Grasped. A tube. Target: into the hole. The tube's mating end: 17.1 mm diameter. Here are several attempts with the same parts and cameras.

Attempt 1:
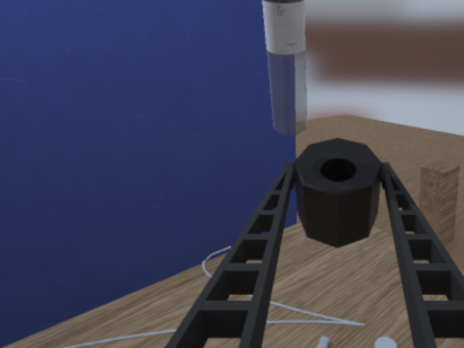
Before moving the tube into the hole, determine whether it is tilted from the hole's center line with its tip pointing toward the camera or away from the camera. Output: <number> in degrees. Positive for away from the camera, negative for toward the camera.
0

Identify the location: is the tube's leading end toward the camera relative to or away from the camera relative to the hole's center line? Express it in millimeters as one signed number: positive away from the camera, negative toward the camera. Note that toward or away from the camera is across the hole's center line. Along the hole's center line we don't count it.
10.2
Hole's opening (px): (338, 169)
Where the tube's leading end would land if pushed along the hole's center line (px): (293, 159)

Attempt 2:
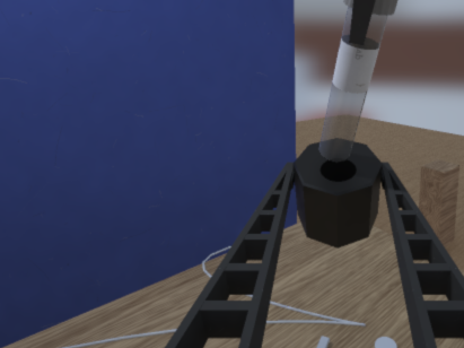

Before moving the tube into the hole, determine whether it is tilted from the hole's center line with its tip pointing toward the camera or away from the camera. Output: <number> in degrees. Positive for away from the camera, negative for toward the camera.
3

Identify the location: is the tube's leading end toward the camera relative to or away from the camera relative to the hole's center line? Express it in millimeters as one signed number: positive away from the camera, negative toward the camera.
7.9
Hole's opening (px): (338, 169)
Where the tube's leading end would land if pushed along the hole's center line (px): (334, 160)

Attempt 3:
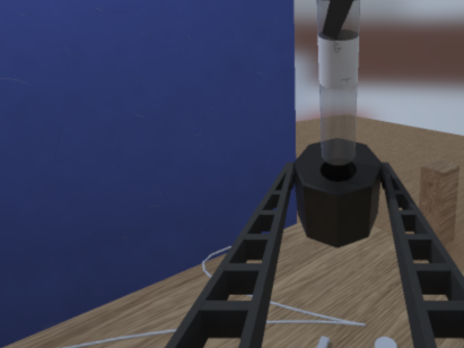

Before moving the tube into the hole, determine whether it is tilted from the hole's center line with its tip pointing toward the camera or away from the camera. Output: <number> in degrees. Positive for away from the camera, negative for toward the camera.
0

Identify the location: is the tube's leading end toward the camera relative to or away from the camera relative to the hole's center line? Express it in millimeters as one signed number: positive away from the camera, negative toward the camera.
0.0
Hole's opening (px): (338, 169)
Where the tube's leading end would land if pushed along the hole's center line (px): (338, 169)

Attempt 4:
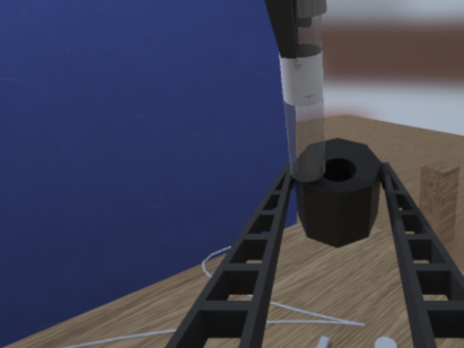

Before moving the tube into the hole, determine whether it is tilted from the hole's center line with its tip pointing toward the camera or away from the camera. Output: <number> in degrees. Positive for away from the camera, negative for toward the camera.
0

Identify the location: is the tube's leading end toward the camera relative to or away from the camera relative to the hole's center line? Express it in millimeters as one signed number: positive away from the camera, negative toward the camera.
-6.3
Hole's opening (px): (338, 169)
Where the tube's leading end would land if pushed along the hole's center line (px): (308, 178)
